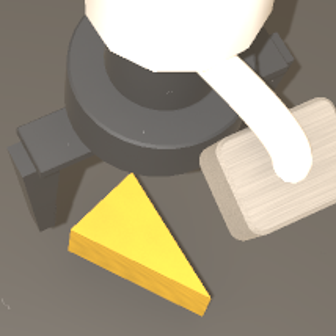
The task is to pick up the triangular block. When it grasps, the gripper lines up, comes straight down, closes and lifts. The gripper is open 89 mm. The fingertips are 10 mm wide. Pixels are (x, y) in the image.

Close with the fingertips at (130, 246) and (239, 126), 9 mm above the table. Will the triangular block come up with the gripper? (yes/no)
no
